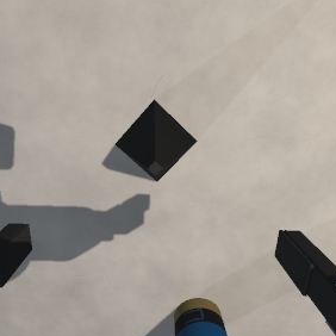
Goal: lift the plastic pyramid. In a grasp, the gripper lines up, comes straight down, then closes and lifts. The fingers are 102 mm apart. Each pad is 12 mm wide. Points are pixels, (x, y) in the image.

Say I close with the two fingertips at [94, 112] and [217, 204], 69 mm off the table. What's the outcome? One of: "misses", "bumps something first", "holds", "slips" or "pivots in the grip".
holds
